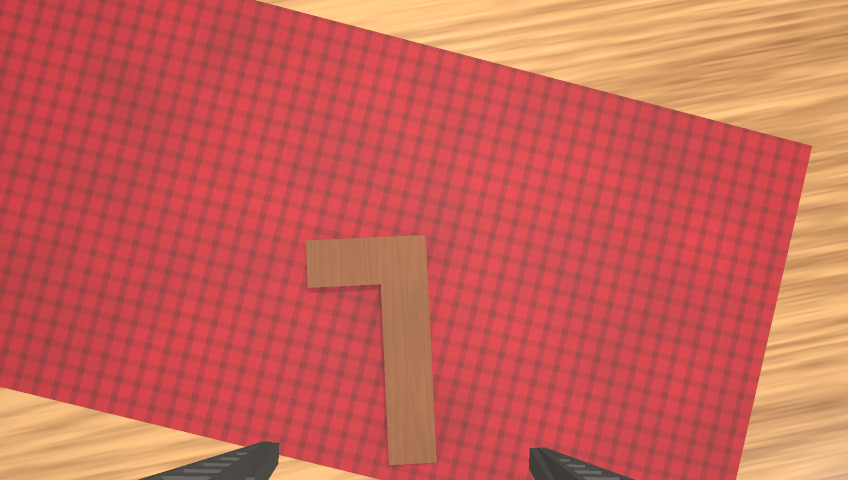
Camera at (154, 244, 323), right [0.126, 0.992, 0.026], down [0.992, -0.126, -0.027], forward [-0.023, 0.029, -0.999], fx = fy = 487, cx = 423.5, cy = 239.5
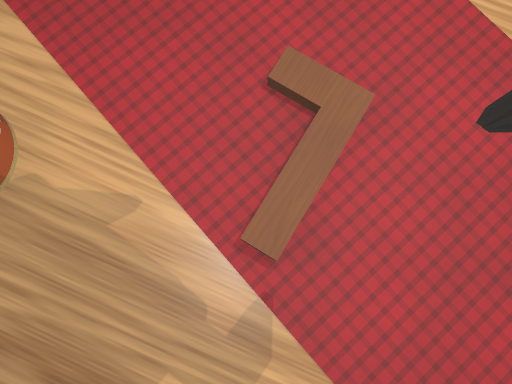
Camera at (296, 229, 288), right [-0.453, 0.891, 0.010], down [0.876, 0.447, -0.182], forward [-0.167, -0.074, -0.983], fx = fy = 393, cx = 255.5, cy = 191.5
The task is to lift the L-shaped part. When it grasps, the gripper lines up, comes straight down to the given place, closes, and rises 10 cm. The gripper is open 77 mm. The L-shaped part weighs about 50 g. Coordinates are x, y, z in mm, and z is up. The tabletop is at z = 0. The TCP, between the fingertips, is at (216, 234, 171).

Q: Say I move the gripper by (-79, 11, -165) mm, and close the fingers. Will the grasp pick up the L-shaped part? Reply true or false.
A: false
